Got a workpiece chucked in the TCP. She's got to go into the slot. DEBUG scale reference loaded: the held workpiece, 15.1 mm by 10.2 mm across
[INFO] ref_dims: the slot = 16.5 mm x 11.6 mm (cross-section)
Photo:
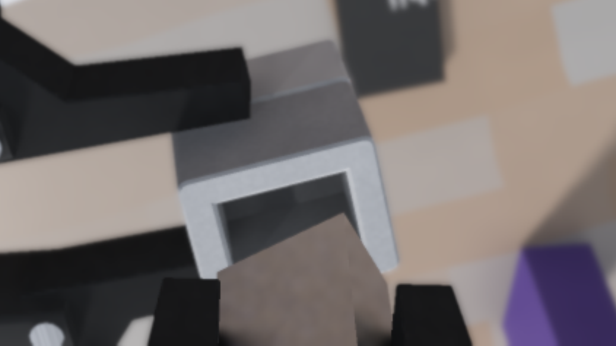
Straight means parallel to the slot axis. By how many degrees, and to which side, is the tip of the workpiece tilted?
7° to the right

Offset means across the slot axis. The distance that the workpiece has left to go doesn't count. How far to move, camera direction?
10 mm away from the camera.

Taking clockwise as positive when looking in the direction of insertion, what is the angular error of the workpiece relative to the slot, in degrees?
-17°

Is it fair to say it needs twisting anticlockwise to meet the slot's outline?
No
